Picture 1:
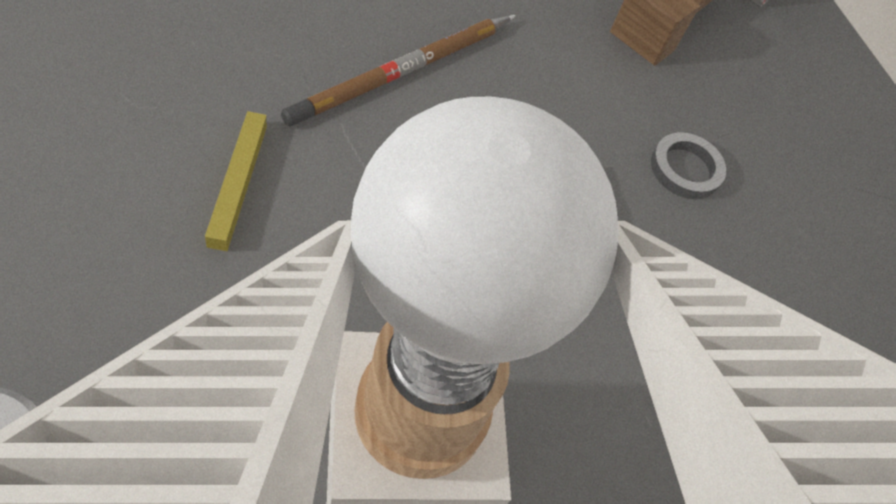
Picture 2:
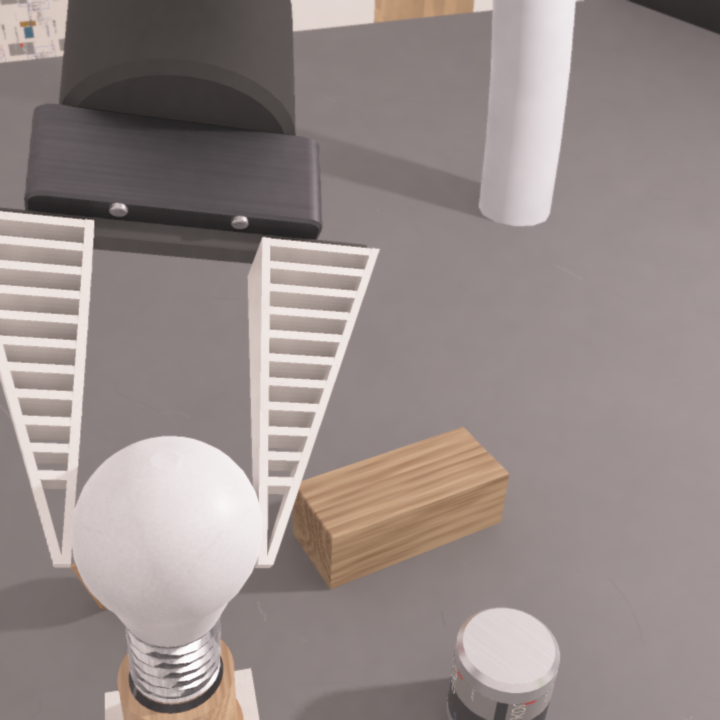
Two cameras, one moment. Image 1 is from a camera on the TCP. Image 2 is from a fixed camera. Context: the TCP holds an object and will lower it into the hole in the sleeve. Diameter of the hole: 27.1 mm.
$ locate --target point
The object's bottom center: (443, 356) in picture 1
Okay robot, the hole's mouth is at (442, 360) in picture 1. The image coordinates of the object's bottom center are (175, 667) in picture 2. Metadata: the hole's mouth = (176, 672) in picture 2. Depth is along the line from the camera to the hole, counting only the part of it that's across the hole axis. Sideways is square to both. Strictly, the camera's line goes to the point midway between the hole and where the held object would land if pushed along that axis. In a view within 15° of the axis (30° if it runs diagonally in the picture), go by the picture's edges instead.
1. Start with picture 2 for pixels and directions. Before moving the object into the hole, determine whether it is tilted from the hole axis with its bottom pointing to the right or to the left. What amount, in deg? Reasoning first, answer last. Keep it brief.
Bottom at (175, 667)
50 mm back along its center line: (169, 544)
If it were straight, that would be at (161, 545)
The difference has a component of 7.6 px to the right
At about 4.0 px/mm, that's 7.6 / 4.0 = 1.9 mm
Its top leans asin(1.9 / 50) = 2° that way, so its bottom points to the left
=> 2° left
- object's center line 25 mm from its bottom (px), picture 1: (459, 308)
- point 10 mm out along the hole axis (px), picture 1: (449, 343)
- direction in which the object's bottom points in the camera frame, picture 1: [-0.13, 0.52, 0.84]
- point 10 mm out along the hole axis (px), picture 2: (173, 650)
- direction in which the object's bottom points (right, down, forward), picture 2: [-0.08, 0.82, 0.57]
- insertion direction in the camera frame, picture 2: [-0.04, 0.82, 0.57]
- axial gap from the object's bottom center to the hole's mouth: 2.2 mm
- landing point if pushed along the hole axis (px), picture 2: (176, 672)
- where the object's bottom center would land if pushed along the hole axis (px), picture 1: (442, 360)
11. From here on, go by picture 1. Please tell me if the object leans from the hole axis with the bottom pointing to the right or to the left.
right
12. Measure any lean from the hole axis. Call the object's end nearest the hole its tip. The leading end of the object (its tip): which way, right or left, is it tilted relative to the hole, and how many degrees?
Right, 2°
